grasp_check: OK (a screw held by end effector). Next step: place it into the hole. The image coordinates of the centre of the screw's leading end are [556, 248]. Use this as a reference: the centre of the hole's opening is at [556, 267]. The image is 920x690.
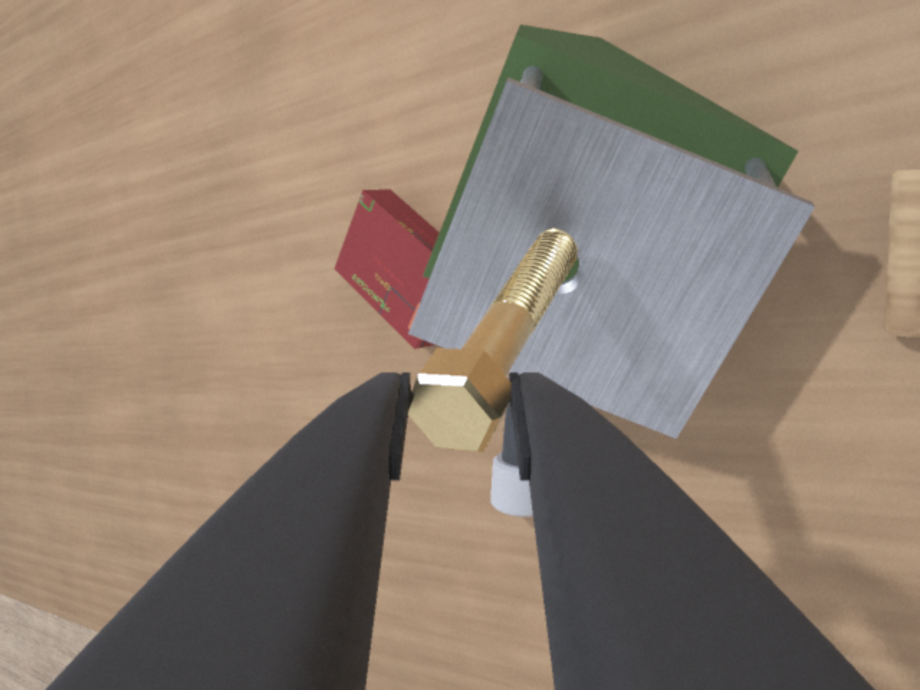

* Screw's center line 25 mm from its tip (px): [520, 304]
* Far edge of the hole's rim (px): [554, 287]
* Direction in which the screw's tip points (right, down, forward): [0.37, -0.53, 0.76]
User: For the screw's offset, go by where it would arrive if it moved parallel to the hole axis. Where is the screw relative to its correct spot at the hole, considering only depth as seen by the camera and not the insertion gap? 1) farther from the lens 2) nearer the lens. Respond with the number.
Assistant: 2
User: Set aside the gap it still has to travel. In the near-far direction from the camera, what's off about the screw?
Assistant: It's too near the camera.
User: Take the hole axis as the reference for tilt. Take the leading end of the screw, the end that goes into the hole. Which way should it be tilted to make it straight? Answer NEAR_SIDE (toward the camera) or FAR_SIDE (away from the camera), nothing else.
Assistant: FAR_SIDE
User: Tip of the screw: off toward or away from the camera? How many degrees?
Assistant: Toward, 7°
